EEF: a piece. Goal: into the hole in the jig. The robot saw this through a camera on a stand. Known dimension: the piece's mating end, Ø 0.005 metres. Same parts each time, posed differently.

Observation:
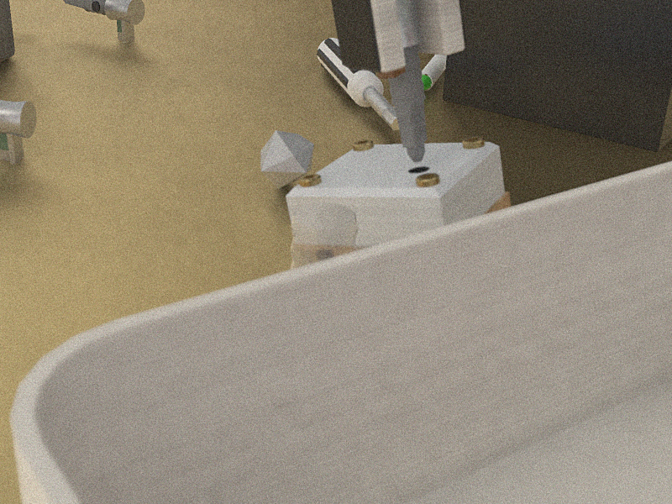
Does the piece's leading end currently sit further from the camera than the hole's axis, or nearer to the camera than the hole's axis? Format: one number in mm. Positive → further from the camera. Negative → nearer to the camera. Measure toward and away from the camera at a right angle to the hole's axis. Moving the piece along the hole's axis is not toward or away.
-0.1

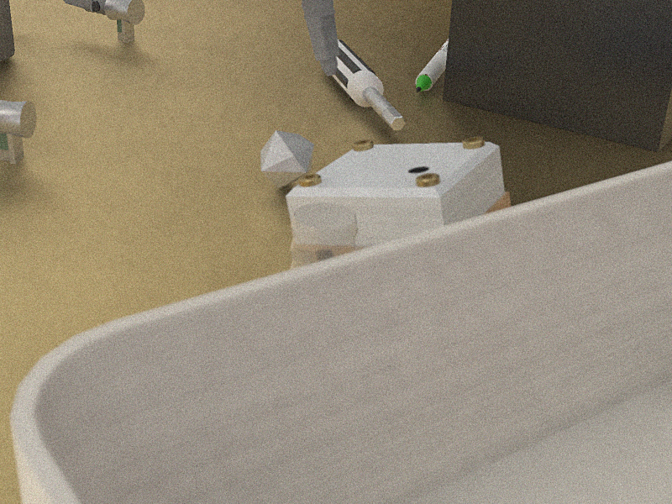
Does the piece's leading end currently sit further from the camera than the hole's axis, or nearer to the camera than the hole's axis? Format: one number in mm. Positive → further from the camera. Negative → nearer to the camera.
+24.9

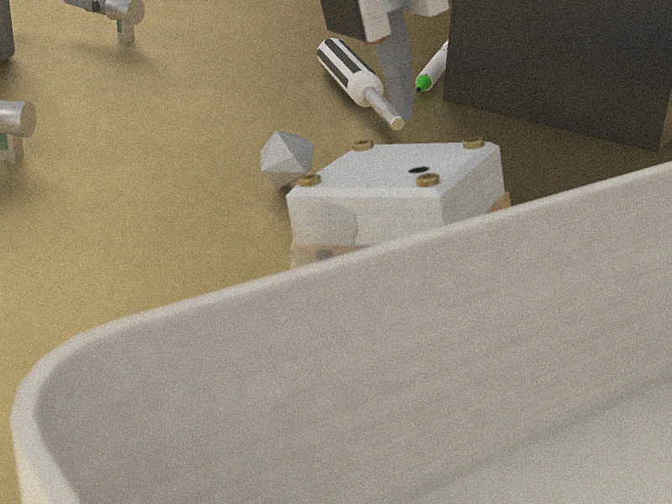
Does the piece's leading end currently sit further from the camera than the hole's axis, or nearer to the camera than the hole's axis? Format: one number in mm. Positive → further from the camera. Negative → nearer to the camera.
+6.9

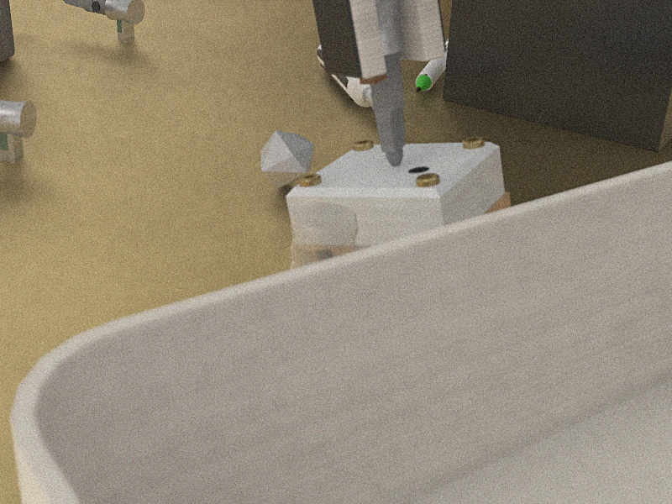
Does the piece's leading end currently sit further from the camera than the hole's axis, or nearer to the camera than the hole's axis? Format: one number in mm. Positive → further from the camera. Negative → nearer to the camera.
+5.6

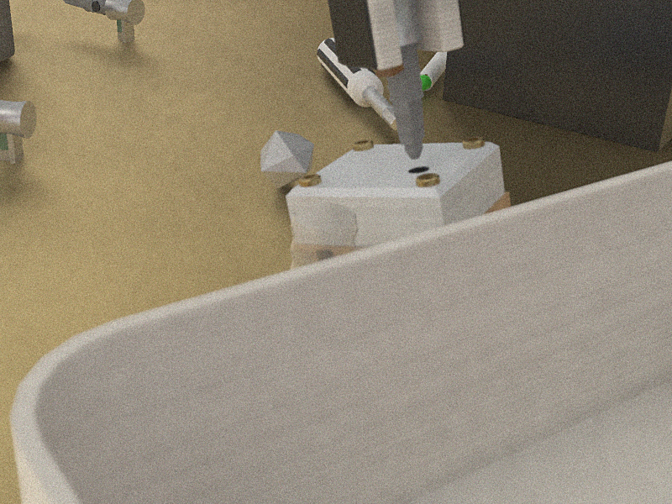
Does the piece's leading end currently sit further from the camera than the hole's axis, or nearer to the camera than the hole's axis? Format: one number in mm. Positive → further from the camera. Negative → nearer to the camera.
-1.5

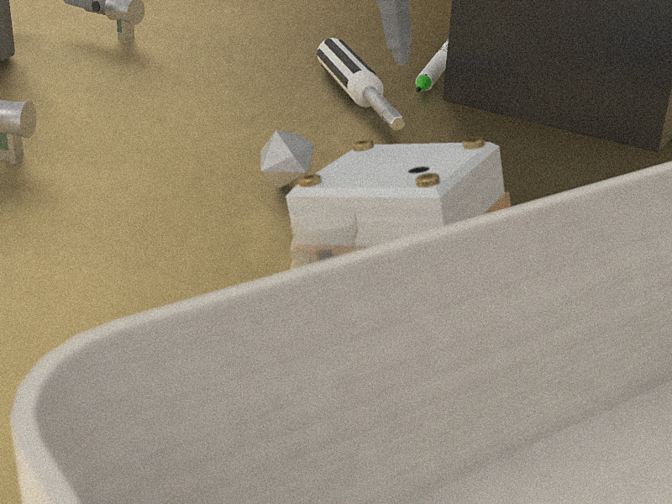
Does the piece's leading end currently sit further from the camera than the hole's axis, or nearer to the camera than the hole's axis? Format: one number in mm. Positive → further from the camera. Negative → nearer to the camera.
0.0

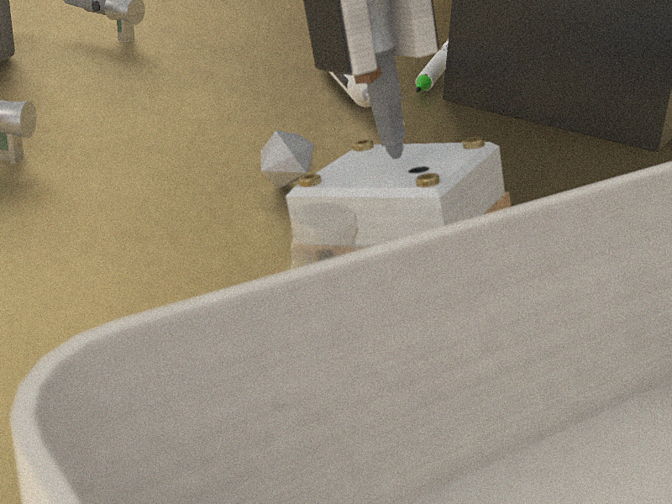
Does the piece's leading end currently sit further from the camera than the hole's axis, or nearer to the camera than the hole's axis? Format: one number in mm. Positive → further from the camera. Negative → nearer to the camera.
+5.5

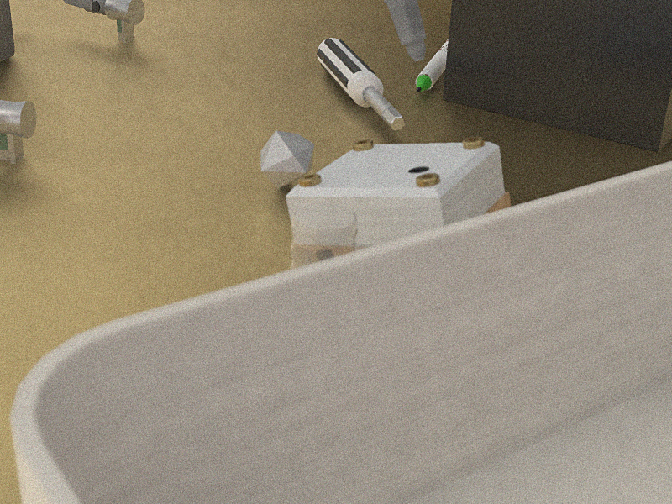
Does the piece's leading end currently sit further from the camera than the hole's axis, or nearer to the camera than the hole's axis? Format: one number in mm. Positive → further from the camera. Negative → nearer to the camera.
+0.4
